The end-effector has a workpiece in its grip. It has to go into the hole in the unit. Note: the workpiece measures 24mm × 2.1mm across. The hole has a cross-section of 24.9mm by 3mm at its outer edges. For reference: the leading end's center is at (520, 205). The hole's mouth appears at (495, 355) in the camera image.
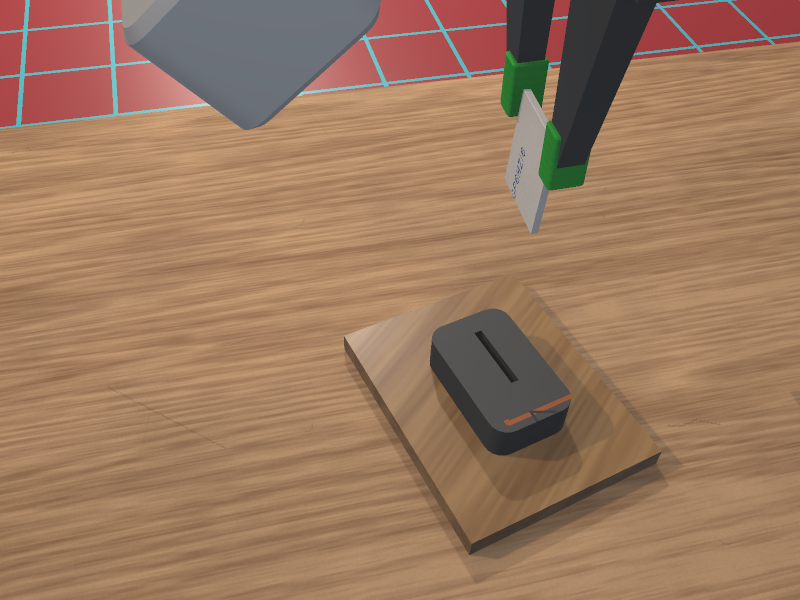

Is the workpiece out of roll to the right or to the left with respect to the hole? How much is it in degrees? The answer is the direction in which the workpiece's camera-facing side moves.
left, 14°
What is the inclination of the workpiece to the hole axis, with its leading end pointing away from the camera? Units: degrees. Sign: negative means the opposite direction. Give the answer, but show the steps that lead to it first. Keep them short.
If it were straight, the workpiece would be seen about 50° from end-on
It's seen about 49° from end-on
Its upper end leans 50 - 49 = 1° nearer to the camera, so its leading end points further from the camera
=> 1
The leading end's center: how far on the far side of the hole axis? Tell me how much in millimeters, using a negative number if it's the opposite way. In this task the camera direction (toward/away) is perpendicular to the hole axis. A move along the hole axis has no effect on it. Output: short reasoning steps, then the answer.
Leading end at (520, 205), hole at (495, 355)
Gap along the axis ≈ 69.2 mm
Pushed straight in, it lands at (493, 355)
Its miss has a component of 0.3 px further from the camera
Scale that way ≈ 2.19 px/mm
Offset = 0.3 / 2.19 = 0.1 mm
=> 0.1
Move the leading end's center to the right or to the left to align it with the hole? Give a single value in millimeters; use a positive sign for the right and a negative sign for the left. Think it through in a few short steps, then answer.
Leading end at (520, 205), hole at (495, 355)
Gap along the axis ≈ 69.2 mm
Pushed straight in, it lands at (493, 355)
Its miss has a component of 2.8 px to the left
Scale that way ≈ 2.87 px/mm
Offset = 2.8 / 2.87 = 1.0 mm
=> 1.0
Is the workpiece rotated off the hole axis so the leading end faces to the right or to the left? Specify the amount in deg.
left, 2°
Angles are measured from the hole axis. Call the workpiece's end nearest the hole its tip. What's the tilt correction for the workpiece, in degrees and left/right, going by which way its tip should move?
2° right
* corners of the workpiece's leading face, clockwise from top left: (504, 179), (511, 178), (537, 233), (530, 234)
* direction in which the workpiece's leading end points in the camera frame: [-0.07, 0.66, 0.75]
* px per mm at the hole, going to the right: 2.9
